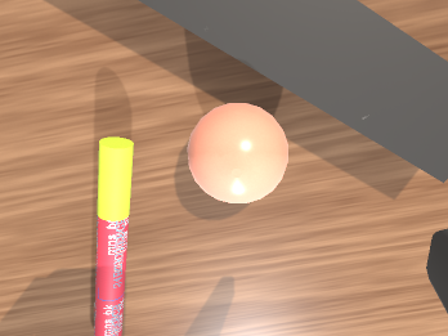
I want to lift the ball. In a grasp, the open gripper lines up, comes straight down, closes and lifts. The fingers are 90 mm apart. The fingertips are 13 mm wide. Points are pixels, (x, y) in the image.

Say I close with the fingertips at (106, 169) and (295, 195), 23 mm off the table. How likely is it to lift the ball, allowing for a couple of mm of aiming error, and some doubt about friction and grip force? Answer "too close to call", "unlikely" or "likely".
unlikely
